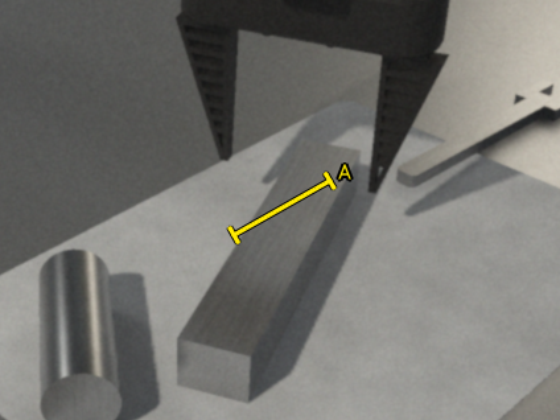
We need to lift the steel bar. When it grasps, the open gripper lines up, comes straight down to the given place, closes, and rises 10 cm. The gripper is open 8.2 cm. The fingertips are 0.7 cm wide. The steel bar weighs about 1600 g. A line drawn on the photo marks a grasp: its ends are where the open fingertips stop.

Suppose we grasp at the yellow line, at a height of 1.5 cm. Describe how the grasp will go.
A finger hits the steel bar on the way in.
